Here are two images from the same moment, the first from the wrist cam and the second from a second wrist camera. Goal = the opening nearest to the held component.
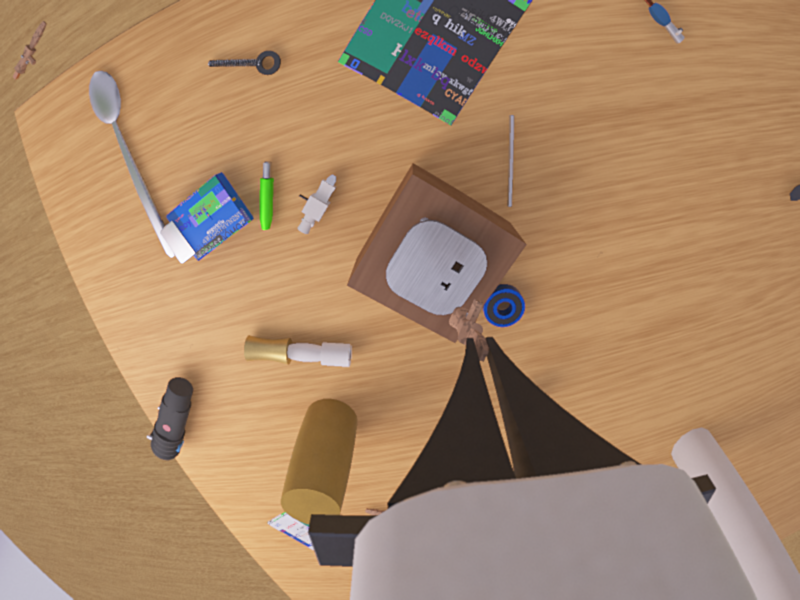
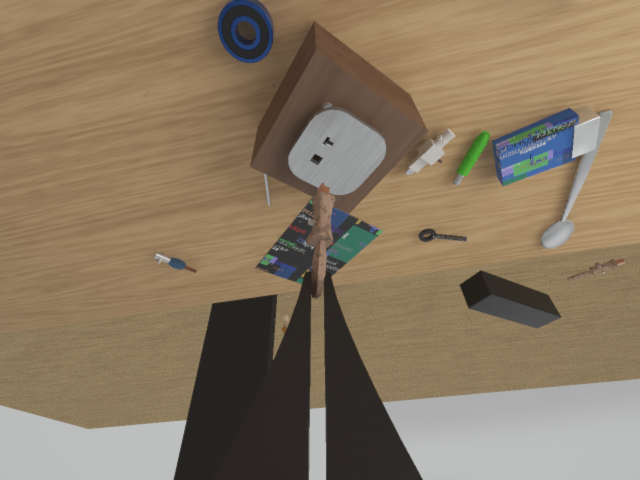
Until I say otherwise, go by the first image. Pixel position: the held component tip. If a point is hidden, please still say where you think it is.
(457,313)
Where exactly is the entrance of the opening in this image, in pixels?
(445,285)
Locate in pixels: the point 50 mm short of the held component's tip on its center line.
(481,352)
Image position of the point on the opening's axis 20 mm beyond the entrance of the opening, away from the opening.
(447,301)
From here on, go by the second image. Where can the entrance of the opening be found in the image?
(328,142)
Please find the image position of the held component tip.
(324,187)
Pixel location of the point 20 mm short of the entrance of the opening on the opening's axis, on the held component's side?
(330,164)
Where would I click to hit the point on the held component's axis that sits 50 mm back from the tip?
(317,288)
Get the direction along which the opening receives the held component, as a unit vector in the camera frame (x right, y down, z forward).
[-0.03, -0.76, 0.65]
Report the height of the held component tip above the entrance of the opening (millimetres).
35.5 mm
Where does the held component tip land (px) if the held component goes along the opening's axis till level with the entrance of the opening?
(321,144)
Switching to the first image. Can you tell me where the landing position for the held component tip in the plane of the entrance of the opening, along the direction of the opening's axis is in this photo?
(452,283)
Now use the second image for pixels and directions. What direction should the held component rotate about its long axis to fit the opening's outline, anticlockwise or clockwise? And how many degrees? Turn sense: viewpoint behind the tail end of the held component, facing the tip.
Hard to tell from this view: probably between 35.0 degrees clockwise and 5.0 degrees clockwise. I'd look again from closer, or from another side.
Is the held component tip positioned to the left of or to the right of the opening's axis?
Left
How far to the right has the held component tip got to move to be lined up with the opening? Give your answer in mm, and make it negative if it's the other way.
3.8
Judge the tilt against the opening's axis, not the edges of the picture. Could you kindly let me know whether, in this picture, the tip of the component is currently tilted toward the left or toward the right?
The tip is tilted toward the right.
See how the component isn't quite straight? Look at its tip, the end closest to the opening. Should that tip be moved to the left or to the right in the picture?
Left
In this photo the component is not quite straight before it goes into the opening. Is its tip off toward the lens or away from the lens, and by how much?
Toward the lens, 10.1°
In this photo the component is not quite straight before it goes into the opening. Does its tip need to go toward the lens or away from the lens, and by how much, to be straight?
Away from the lens, 10.1°
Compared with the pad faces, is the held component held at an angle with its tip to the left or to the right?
Right
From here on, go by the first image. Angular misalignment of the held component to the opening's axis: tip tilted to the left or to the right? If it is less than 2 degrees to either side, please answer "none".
Left
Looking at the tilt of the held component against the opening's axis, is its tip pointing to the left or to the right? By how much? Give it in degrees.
Left, 6.8 degrees
